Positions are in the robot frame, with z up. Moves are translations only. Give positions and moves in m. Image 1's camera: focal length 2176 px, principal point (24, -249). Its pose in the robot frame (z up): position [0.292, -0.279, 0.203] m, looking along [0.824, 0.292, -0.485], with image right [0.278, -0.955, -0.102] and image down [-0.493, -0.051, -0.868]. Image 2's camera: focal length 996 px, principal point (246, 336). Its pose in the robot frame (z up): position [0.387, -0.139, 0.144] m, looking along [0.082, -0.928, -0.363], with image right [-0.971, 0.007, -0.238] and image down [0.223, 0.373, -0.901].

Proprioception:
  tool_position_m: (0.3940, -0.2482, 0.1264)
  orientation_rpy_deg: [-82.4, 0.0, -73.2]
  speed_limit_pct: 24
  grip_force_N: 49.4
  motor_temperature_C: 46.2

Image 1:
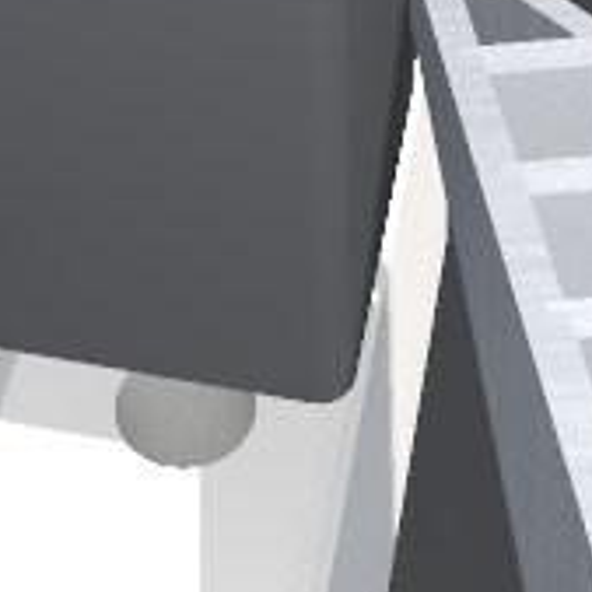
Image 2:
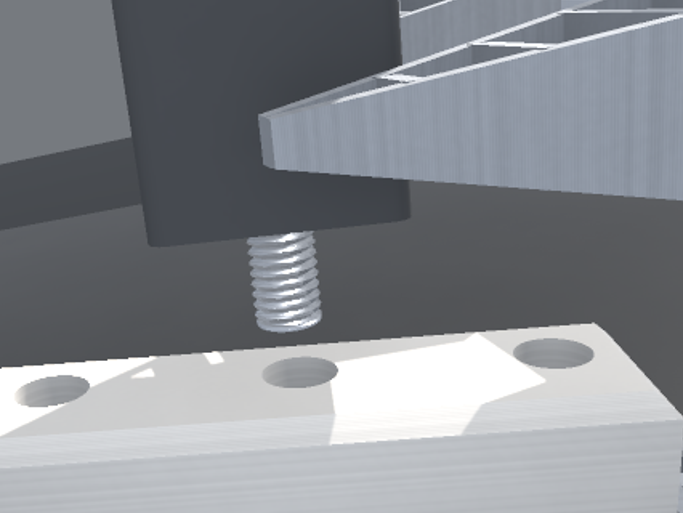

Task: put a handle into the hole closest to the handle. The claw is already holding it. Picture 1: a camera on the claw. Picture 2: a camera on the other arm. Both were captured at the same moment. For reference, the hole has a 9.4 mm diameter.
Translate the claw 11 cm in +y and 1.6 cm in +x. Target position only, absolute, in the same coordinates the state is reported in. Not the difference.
(0.4100, -0.1382, 0.1264)

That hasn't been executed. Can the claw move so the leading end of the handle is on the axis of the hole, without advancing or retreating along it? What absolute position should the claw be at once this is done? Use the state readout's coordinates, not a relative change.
(0.3932, -0.2484, 0.1263)
